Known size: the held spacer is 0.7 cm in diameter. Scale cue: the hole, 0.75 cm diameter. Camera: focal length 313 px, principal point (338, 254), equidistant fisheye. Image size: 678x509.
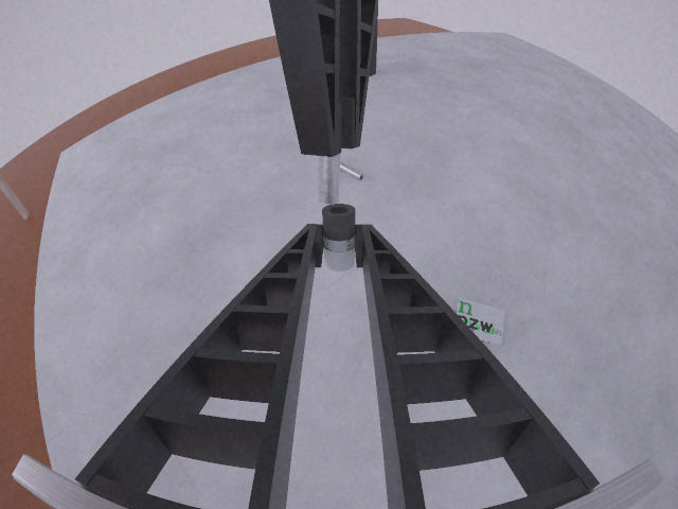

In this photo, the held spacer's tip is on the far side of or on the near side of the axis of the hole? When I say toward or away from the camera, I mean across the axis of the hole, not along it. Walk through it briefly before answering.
Tip at (328, 200), hole at (338, 209)
Gap along the axis ≈ 7.4 mm
Pushed straight in, it lands at (328, 220)
Its miss has a component of 10.5 px to the near side
Scale that way ≈ 1.07 px/mm
Offset = 10.5 / 1.07 = 9.8 mm
=> Near side

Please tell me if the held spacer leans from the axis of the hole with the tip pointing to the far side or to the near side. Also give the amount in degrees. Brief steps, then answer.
If it were straight, the held spacer would be seen about 70° from end-on
It's seen about 70° from end-on
Its tail end leans 70 - 70 = 0°
=> 0 deg

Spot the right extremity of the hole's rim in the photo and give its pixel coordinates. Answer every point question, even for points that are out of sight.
(348, 209)

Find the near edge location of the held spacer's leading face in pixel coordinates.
(328, 204)

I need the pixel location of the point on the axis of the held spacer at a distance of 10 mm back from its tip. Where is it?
(329, 171)

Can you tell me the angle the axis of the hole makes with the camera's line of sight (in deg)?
68

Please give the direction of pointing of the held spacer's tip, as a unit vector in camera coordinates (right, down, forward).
[-0.04, 0.87, 0.50]
